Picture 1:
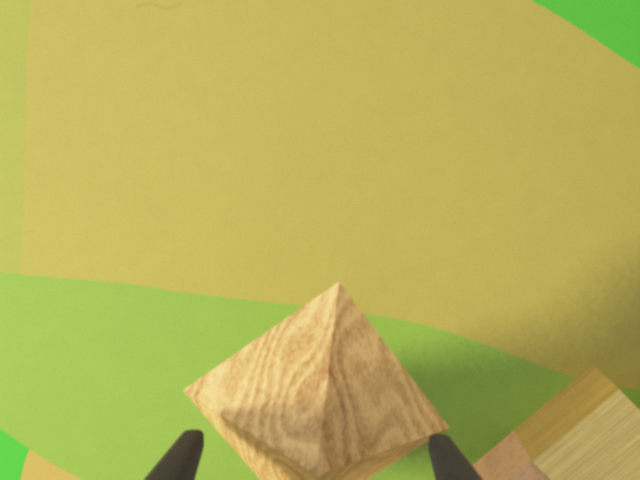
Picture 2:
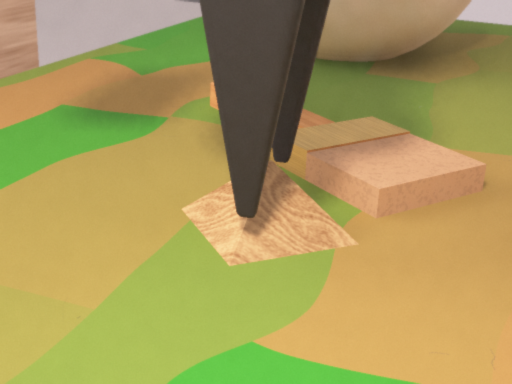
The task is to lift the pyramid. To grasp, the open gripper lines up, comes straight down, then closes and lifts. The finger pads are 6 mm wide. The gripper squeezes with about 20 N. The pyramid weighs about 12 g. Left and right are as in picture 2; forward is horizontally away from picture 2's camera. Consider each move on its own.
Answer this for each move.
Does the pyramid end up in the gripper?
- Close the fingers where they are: No.
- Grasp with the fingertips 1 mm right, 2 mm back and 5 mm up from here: No.
